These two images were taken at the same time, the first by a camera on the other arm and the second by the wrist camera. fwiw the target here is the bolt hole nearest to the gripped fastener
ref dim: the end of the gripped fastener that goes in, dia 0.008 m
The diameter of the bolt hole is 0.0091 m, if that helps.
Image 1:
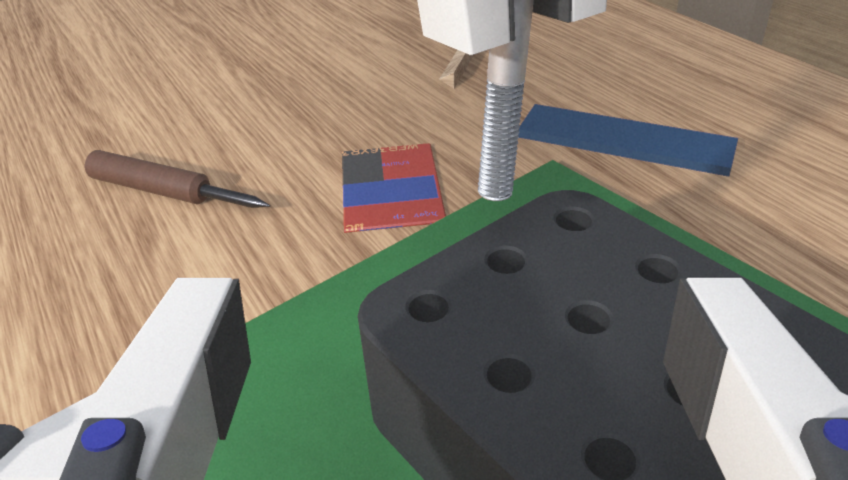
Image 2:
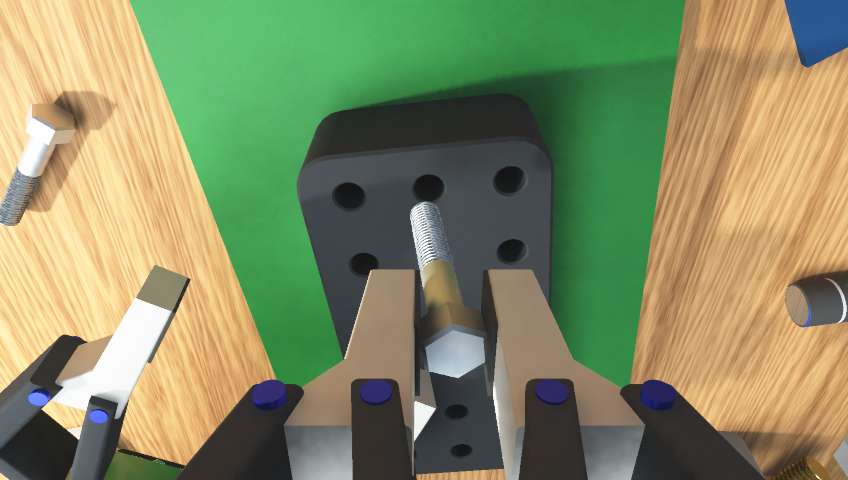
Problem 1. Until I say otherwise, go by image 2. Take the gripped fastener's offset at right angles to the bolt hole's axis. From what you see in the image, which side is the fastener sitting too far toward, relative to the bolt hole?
The left
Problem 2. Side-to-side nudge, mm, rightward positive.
1 mm
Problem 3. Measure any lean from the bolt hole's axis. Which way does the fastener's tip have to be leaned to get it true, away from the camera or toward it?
Toward
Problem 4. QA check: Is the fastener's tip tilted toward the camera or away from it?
The tip is tilted 1.9° away from the camera.
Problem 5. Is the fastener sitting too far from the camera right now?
No
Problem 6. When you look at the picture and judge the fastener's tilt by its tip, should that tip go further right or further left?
The tip should go further right.
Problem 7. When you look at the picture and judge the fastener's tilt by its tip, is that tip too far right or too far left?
The tip is too far left.
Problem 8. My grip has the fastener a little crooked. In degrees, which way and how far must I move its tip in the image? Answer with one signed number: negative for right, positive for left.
-6.3°
